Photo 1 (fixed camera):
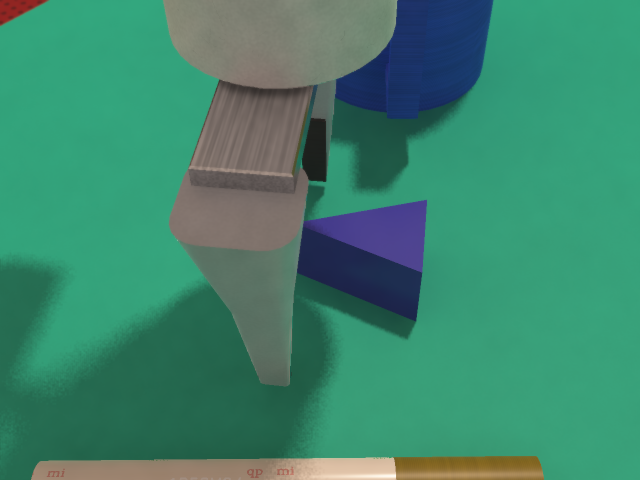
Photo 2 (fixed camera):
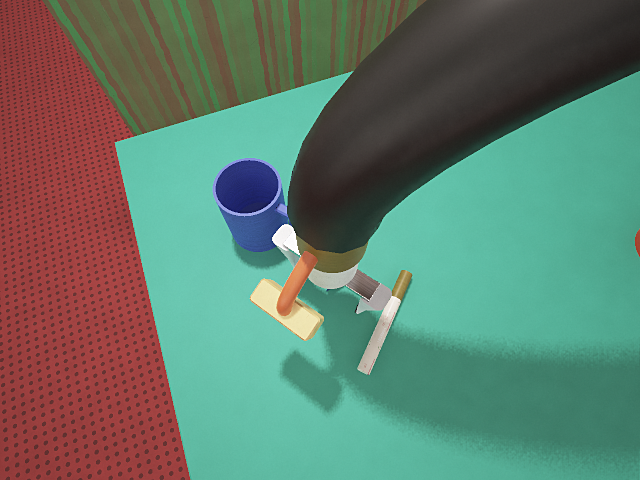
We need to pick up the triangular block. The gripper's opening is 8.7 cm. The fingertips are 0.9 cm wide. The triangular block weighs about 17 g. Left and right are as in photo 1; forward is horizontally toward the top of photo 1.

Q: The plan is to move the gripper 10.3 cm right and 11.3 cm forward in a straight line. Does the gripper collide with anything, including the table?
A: Yes
